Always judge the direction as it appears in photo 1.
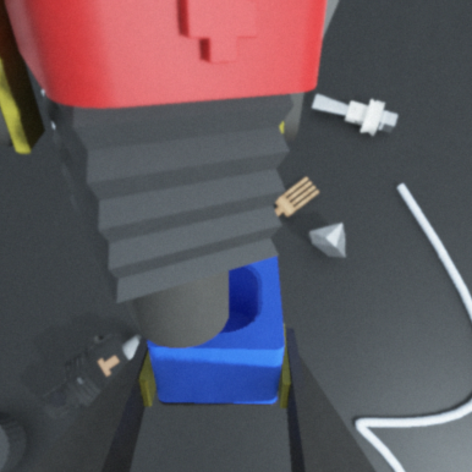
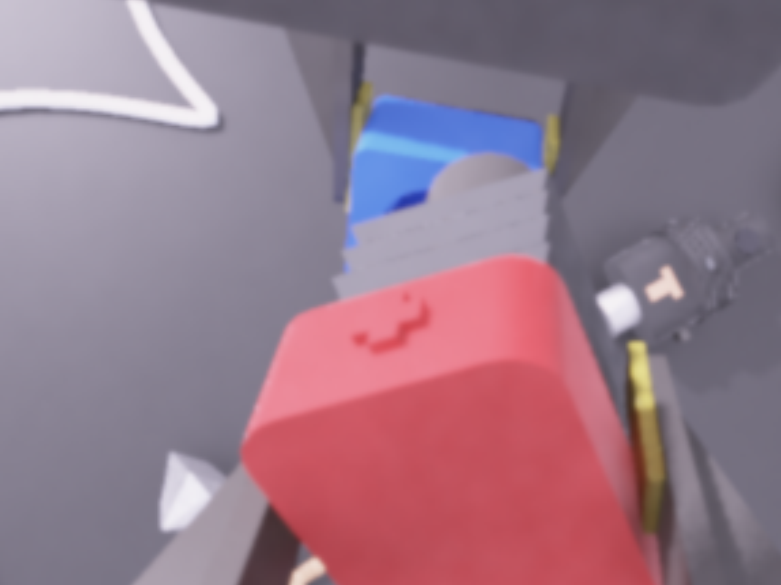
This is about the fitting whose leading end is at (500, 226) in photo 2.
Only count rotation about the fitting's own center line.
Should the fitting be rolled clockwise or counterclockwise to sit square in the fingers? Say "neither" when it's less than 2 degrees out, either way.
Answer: clockwise

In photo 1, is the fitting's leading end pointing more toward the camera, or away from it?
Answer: away
